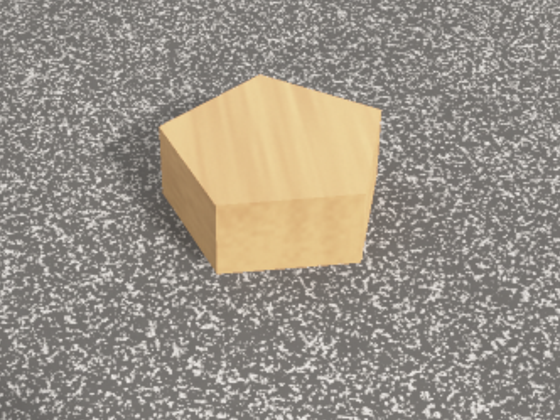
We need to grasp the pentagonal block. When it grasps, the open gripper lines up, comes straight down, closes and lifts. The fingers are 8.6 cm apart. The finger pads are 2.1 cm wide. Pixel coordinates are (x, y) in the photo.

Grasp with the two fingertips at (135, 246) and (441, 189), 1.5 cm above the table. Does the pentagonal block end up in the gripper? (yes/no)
yes
